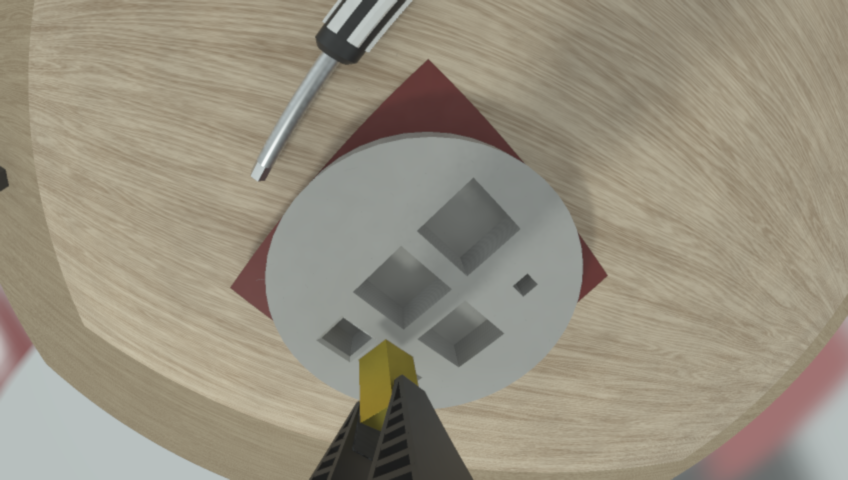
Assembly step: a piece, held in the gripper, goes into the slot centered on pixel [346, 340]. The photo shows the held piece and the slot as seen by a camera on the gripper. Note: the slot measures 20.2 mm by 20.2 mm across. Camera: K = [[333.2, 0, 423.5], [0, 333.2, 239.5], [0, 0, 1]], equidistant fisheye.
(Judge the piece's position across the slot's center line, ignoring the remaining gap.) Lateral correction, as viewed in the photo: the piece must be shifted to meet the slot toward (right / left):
Left
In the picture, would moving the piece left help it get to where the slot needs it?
Yes
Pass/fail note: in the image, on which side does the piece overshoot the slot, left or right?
Right
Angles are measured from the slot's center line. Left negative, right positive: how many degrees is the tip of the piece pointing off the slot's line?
-5°
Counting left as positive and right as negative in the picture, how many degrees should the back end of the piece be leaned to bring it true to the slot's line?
5°
